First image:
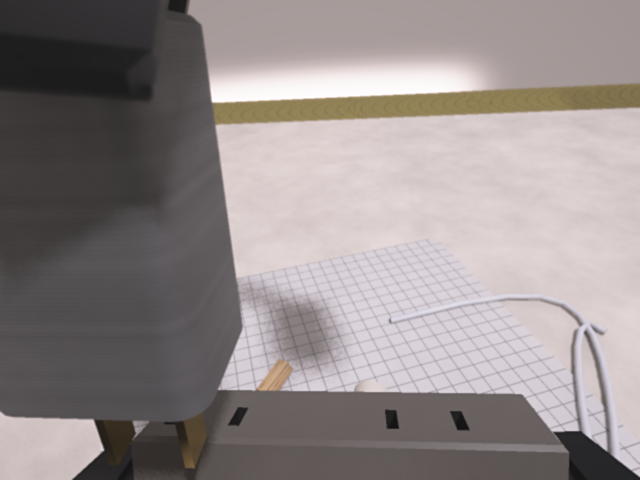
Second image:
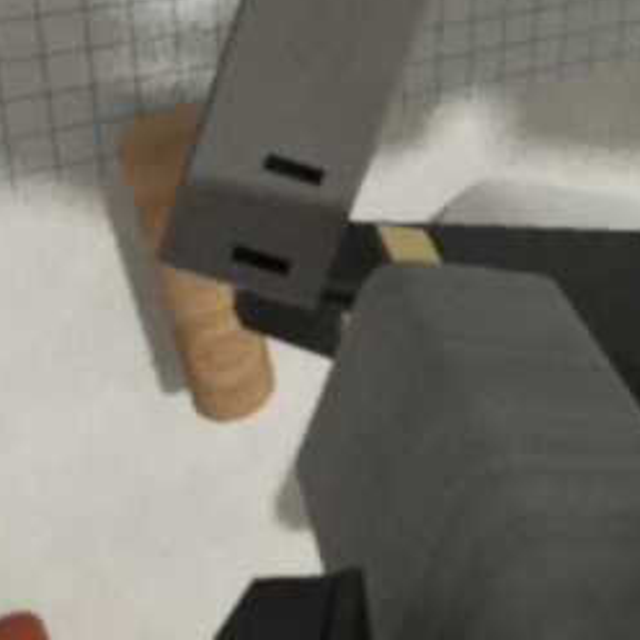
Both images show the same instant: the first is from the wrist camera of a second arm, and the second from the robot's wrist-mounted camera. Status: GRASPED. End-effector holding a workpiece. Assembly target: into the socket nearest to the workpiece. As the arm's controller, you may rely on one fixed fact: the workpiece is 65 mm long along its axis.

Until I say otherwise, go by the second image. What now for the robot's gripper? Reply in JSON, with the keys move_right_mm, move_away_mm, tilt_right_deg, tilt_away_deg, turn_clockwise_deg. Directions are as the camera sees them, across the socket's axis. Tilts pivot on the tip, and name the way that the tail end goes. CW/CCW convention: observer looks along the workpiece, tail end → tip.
{"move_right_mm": -13.1, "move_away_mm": -5.6, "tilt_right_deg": -18, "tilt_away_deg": -3, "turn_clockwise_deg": 0}
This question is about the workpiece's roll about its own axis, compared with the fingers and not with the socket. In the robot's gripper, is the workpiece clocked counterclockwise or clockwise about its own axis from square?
clockwise
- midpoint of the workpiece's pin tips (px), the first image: [160, 451]
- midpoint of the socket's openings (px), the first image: [207, 415]
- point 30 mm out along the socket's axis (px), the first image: [198, 267]
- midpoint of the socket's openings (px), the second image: [277, 215]
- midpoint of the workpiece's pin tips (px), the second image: [380, 275]
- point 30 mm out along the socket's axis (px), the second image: [238, 371]
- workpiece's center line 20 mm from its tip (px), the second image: [430, 386]
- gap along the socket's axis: 1.1 mm
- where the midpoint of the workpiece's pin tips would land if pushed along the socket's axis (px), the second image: [380, 270]
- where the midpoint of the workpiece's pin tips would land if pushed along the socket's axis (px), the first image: [160, 457]
